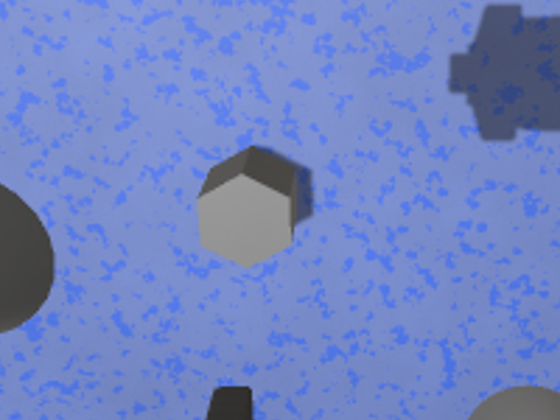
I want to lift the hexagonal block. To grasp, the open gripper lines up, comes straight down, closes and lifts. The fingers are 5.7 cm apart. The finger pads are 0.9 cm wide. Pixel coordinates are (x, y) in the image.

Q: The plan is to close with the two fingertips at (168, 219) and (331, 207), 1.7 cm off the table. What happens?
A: It's held firmly, and lifts cleanly.
